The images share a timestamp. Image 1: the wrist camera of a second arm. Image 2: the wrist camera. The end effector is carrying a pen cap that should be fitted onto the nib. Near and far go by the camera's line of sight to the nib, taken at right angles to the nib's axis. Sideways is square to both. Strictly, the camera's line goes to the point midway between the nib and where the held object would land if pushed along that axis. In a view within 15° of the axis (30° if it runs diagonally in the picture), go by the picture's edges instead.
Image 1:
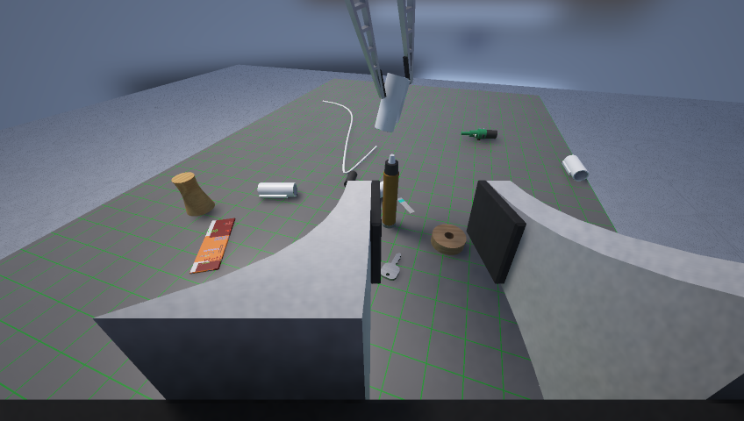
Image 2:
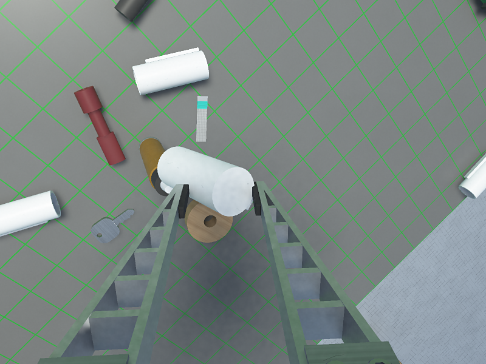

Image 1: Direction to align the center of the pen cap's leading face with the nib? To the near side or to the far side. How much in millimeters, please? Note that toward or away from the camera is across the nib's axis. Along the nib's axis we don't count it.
Near side, 17.1 mm

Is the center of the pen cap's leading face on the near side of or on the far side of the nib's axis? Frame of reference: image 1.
Far side

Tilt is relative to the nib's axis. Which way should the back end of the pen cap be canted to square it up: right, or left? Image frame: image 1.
It should be canted left.

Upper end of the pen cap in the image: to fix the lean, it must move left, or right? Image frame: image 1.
left

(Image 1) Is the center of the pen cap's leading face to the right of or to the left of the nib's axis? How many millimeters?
Left, 9.6 mm

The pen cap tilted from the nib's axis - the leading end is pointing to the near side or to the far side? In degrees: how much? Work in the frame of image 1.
Near side, 11.8°
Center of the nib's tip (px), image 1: (392, 155)
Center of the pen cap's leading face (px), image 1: (384, 129)
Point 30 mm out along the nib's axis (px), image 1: (393, 127)
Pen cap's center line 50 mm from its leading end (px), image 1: (397, 77)
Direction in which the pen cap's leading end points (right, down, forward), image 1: [-0.24, 0.84, 0.48]
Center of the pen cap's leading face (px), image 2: (176, 166)
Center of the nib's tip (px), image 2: (169, 189)
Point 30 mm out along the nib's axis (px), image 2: (178, 208)
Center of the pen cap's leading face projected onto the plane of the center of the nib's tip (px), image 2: (170, 156)
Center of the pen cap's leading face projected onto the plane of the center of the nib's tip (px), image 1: (383, 147)

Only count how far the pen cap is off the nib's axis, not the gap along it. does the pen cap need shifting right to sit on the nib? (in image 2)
no

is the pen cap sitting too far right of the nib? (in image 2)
yes
